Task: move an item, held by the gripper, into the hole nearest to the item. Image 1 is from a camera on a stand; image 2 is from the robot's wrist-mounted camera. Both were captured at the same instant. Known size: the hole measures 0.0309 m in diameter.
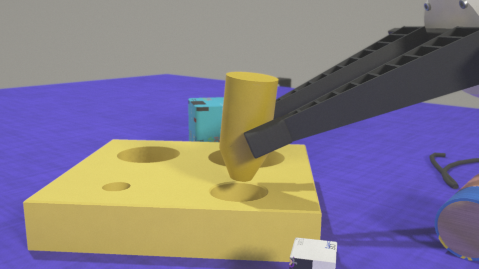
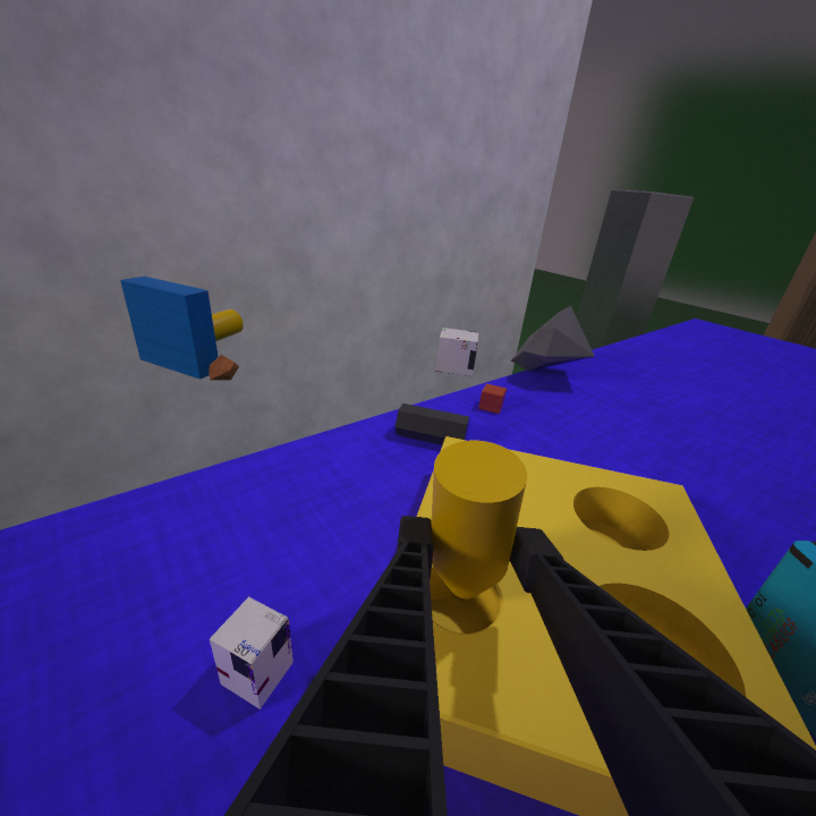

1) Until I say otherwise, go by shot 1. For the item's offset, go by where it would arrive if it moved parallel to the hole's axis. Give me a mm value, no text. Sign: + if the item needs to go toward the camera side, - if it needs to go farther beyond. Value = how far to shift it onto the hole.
1.1
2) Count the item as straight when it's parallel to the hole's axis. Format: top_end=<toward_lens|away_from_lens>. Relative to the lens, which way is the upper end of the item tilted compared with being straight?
top_end=toward_lens
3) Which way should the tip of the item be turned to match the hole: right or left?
Right
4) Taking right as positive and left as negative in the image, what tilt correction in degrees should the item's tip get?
5°
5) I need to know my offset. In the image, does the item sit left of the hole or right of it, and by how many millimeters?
Right of it, 1.3 mm
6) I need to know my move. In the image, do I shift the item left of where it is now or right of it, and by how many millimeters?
Left of it, 1.3 mm
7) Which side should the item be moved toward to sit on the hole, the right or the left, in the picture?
left
